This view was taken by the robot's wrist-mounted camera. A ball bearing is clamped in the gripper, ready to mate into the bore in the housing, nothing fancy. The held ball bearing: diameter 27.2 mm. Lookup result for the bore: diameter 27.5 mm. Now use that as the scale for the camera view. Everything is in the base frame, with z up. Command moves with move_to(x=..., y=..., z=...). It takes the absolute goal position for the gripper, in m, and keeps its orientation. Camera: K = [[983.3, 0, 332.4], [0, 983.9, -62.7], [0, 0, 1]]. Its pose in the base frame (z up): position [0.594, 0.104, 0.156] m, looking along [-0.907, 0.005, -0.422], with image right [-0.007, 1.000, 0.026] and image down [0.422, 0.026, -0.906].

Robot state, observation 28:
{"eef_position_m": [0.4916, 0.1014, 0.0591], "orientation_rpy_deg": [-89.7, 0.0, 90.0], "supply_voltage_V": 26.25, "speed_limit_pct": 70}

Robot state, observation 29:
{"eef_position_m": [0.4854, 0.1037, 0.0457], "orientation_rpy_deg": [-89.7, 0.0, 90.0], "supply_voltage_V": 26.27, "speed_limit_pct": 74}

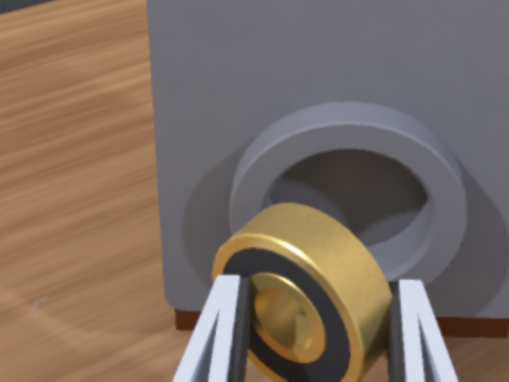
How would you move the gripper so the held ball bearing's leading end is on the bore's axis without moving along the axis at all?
move_to(x=0.4854, y=0.1084, z=0.0447)
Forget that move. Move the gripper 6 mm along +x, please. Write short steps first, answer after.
Now at [0.4854, 0.1037, 0.0457]
Move by [0.0060, 0.0000, 0.0000]
x: 0.4854 + 0.0060 = 0.4914
y: 0.1037 + 0.0000 = 0.1037
z: 0.0457 + 0.0000 = 0.0457
=> move_to(x=0.4914, y=0.1037, z=0.0457)
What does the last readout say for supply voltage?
26.27 V
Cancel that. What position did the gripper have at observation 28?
[0.4916, 0.1014, 0.0591]
